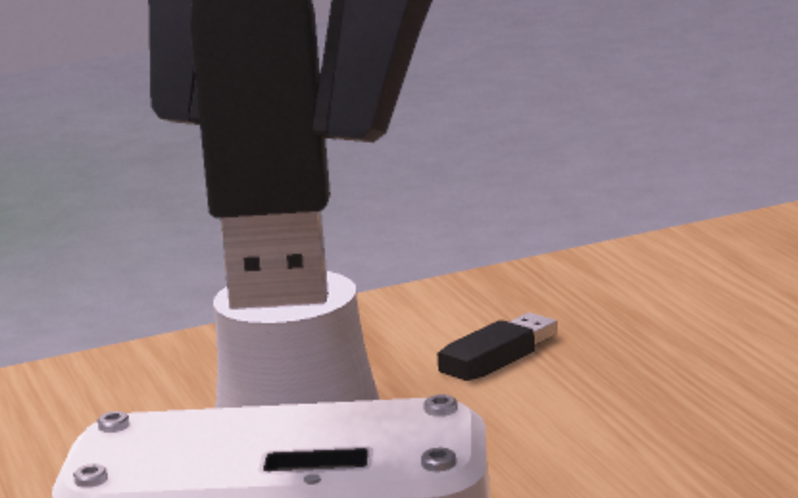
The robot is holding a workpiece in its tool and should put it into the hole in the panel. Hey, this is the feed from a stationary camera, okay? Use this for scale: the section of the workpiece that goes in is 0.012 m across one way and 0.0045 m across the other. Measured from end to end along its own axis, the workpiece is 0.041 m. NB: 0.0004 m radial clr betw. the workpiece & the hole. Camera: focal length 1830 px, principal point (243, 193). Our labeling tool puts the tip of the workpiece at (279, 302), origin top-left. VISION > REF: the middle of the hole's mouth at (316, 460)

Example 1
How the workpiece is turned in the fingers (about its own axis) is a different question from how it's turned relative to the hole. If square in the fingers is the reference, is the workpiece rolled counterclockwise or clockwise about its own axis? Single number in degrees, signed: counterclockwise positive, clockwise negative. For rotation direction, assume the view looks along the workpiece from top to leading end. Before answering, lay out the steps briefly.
Across its leading end, its midline runs from (231, 305) to (327, 299)
Square in the fingers, that would run from (238, 299) to (321, 305)
So it's rolled about 26° counterclockwise
=> 26

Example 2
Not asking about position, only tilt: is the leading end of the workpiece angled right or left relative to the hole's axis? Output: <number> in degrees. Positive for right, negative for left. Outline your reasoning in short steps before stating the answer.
Leading end at (279, 302)
30 mm back along its center line: (257, 62)
If it were straight, that would be at (253, 67)
The difference has a component of 4.4 px right
At about 8.38 px/mm, that's 4.4 / 8.38 = 0.5 mm
Its top leans asin(0.5 / 30) = 1° that way, so its leading end points left
=> -1

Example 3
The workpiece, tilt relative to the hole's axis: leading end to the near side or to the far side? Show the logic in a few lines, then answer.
If it were straight, the workpiece would be seen about 69° from end-on
It's seen about 75° from end-on
Its top leans 75 - 69 = 6° to the far side, so its leading end points to the near side
=> Near side

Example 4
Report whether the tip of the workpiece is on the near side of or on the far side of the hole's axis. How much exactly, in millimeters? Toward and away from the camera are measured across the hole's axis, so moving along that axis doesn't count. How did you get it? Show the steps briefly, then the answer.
Leading end at (279, 302), hole at (316, 460)
Gap along the axis ≈ 18.5 mm
Pushed straight in, it lands at (294, 438)
Its miss has a component of 23.9 px to the far side
Scale that way ≈ 3.51 px/mm
Offset = 23.9 / 3.51 = 6.8 mm
=> Far side, 6.8 mm

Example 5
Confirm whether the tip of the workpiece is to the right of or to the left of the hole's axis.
Left

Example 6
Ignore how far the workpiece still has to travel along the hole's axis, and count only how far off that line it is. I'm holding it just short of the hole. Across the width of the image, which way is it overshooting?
To the left.
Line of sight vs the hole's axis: 64°
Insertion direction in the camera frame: [0.11, 0.95, 0.30]
